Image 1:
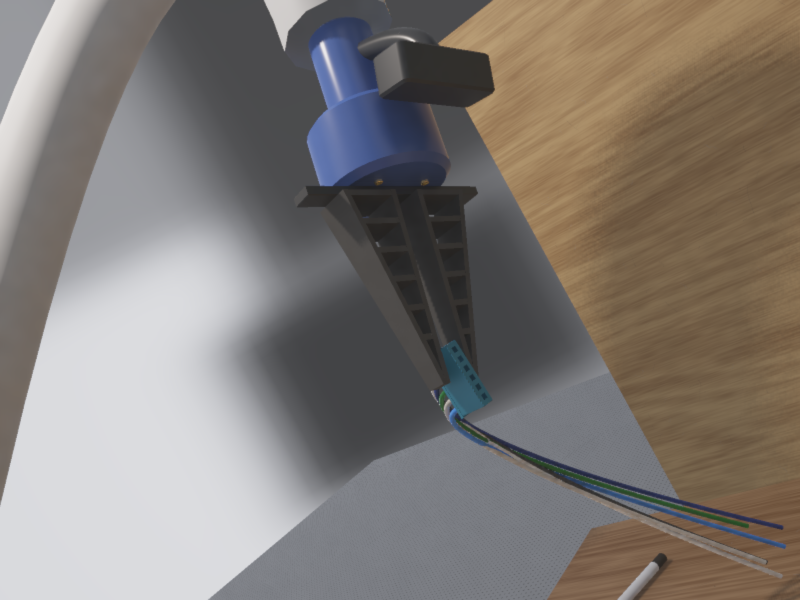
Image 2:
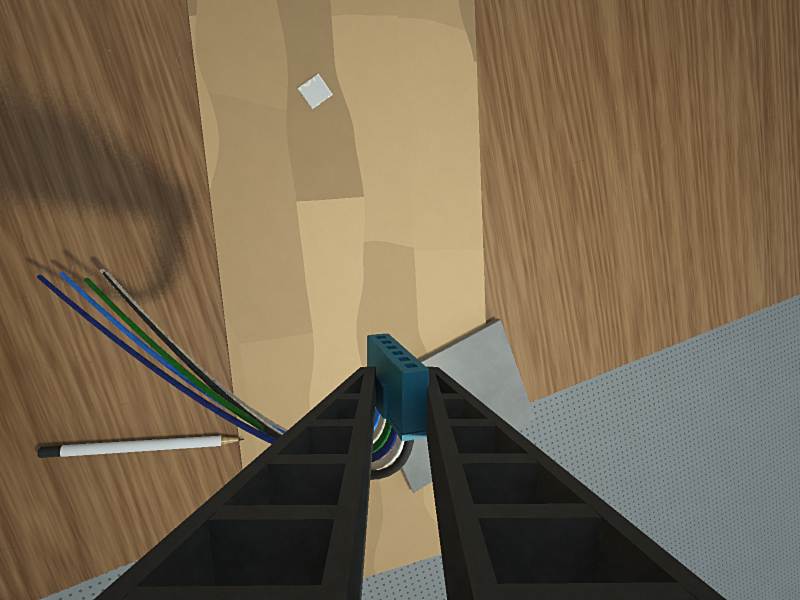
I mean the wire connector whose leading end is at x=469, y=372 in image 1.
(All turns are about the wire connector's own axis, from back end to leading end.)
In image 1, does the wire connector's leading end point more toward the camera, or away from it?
toward
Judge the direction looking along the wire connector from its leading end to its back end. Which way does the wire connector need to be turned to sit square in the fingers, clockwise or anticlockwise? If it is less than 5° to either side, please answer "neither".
clockwise
